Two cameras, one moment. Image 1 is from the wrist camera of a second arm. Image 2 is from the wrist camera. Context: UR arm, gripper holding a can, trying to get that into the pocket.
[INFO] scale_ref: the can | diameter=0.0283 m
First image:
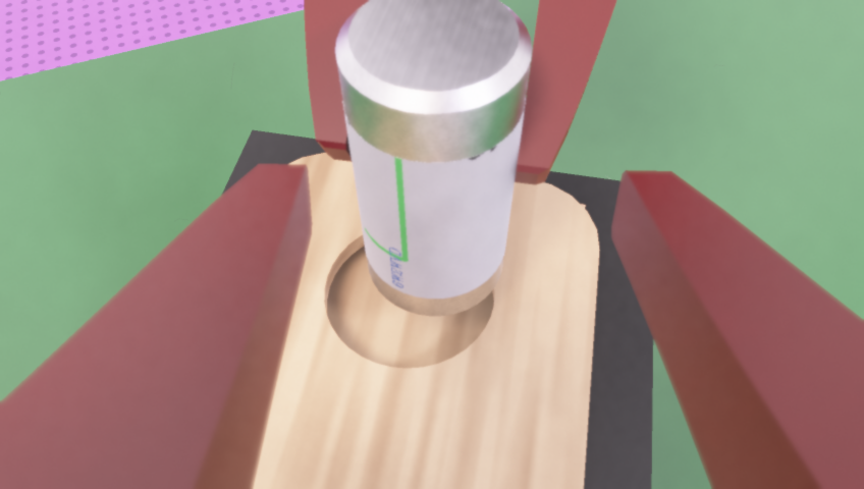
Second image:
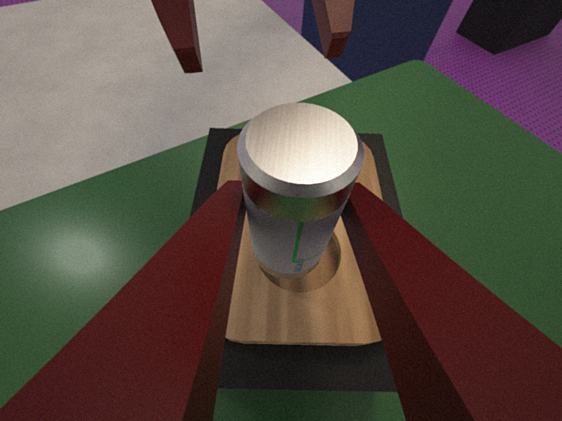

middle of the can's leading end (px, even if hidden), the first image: (435, 262)
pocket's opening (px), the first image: (409, 289)
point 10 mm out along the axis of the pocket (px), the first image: (408, 264)
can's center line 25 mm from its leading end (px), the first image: (434, 185)
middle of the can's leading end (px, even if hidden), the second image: (287, 246)
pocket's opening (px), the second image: (298, 249)
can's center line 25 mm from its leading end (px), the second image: (291, 215)
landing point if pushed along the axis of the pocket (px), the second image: (286, 254)
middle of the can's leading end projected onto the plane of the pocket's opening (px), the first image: (435, 284)
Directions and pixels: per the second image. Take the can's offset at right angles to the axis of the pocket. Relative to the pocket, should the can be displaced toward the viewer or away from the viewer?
Away from the viewer
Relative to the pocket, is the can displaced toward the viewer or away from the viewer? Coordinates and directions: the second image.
Toward the viewer
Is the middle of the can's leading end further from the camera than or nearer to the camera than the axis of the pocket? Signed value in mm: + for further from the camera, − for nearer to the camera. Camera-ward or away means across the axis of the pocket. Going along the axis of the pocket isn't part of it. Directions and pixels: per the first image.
1.2
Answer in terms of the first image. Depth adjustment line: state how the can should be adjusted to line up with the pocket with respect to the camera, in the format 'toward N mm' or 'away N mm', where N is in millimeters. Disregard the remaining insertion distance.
toward 1.2 mm
